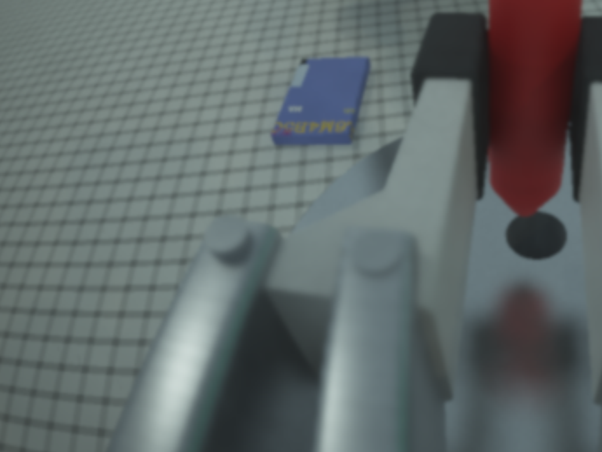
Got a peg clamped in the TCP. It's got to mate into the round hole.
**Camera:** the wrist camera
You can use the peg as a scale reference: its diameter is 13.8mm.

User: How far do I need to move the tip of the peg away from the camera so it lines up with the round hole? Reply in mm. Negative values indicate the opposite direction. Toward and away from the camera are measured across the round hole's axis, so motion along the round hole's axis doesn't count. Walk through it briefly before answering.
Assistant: Bottom at [524, 205], round hole at [536, 234]
Gap along the axis ≈ 16.2 mm
Pushed straight in, it lands at [523, 251]
Its miss has a component of 17.6 px nearer to the camera
Scale that way ≈ 3.55 px/mm
Offset = 17.6 / 3.55 = 5.0 mm
Final answer: 5.0
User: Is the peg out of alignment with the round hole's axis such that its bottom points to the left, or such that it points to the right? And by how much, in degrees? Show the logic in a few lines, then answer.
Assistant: Bottom at [524, 205]
30 mm back along its center line: [530, 87]
If it were straight, that would be at [526, 87]
The difference has a component of 4.6 px to the right
At about 6.09 px/mm, that's 4.6 / 6.09 = 0.8 mm
Its top leans asin(0.8 / 30) = 2° that way, so its bottom points to the left
Final answer: Left, 2 degrees
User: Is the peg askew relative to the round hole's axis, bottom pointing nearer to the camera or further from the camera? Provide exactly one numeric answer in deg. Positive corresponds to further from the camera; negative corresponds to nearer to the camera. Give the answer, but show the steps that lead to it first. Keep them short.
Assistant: If it were straight, the peg would be seen about 40° from end-on
It's seen about 40° from end-on
Its top leans 40 - 40 = 0°
Final answer: 0
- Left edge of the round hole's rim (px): [505, 233]
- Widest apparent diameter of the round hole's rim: 62 px
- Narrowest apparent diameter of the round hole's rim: 49 px
